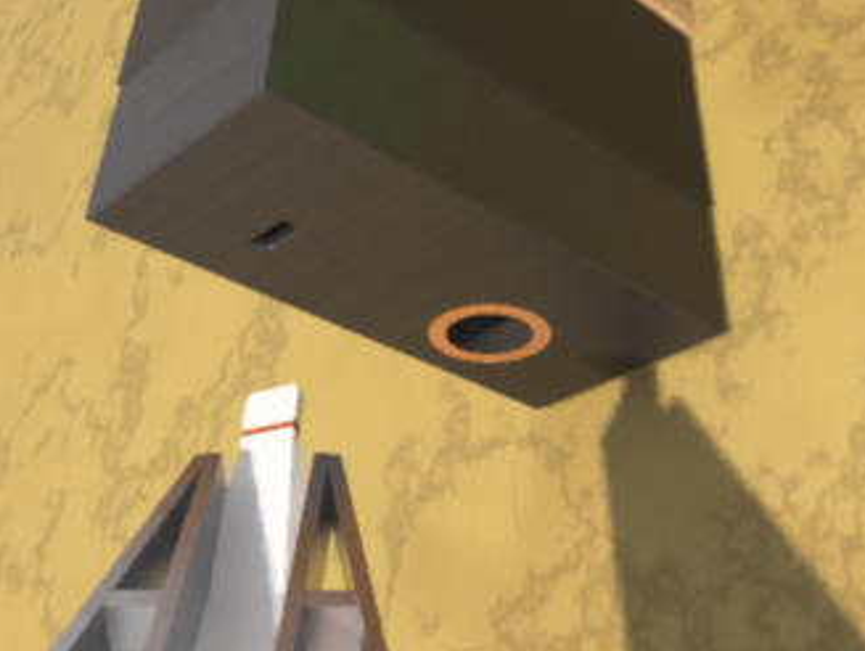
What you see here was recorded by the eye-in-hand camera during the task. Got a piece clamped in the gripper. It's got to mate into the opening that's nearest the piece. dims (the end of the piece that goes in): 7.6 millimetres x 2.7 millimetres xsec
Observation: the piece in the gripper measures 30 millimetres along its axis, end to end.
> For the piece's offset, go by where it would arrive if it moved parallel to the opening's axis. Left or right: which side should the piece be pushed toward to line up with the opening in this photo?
left
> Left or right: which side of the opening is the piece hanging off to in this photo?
right
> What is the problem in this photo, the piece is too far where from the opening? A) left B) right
B
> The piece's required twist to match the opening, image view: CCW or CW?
CCW
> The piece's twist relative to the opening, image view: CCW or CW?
CW
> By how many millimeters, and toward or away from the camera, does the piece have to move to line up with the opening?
9.7 mm away from the camera.
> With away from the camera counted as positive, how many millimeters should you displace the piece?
9.7 mm
